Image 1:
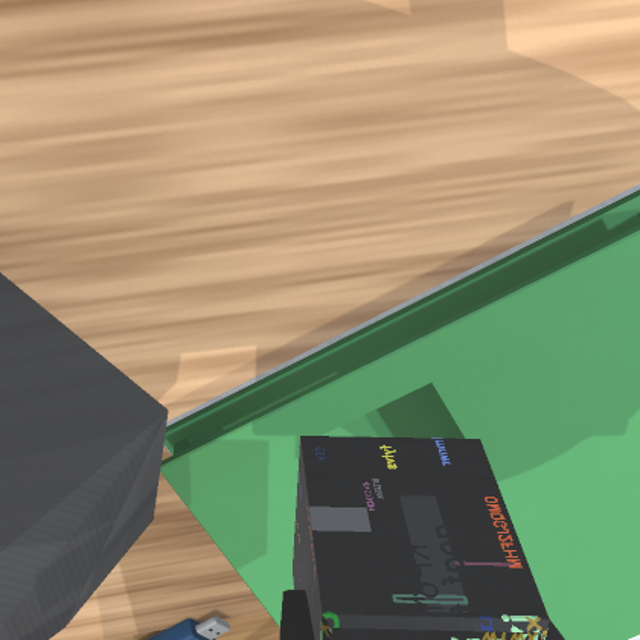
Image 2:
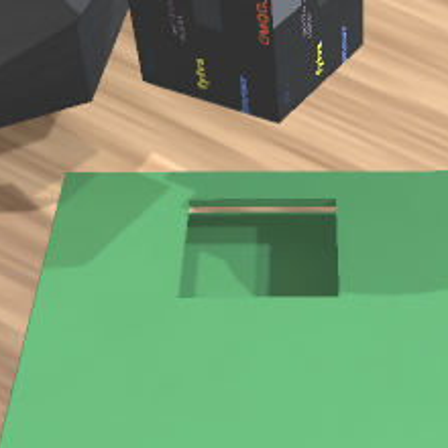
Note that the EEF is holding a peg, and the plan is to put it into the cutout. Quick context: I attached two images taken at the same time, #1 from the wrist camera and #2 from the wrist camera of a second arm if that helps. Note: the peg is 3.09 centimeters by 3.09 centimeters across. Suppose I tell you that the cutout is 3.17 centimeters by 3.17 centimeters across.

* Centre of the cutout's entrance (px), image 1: [396, 468]
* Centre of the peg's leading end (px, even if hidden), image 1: [381, 502]
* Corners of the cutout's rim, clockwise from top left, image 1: [295, 447], [431, 382], [495, 488], [364, 547]
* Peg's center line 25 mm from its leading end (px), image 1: [405, 613]
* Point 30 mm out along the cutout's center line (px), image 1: [428, 573]
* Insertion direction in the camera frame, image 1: [0.00, -0.40, 0.92]
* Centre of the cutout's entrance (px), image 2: [260, 245]
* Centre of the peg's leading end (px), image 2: [254, 68]
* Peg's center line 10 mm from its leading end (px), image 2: [250, 17]
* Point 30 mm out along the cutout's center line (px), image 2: [253, 113]
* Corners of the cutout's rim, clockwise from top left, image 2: [188, 199], [335, 198], [339, 296], [177, 297]
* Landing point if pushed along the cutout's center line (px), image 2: [261, 192]
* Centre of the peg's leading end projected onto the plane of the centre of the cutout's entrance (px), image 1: [356, 407]
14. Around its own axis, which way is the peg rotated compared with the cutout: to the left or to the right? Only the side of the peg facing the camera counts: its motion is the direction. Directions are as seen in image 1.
Right
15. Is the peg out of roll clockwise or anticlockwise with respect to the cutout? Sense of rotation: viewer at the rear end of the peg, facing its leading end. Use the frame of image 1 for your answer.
Clockwise
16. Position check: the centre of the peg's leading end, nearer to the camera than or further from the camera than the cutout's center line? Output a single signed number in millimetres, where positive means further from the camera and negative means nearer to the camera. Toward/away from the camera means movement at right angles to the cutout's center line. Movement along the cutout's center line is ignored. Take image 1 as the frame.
-17.7
